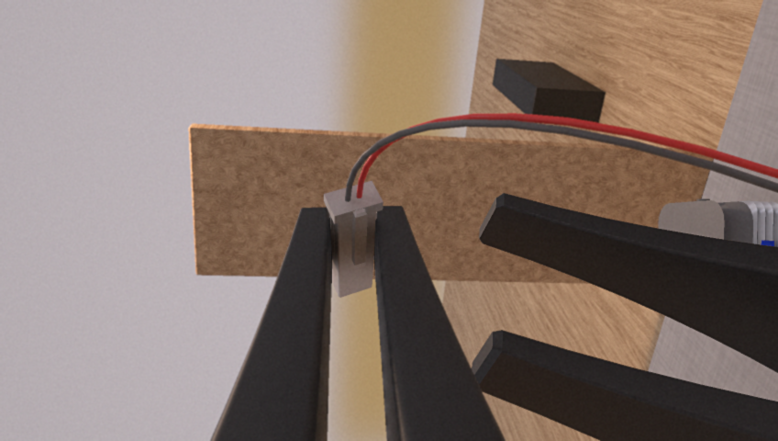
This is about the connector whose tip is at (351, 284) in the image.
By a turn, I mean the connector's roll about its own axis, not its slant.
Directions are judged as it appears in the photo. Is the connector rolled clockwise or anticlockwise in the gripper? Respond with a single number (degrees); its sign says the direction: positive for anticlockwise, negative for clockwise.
20

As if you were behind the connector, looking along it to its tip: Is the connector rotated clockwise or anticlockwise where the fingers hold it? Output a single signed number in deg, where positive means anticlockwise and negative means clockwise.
20

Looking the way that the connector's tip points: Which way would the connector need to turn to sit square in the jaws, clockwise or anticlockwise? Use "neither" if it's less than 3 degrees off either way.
Clockwise

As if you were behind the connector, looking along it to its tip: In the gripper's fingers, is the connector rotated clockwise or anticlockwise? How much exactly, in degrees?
20 degrees anticlockwise
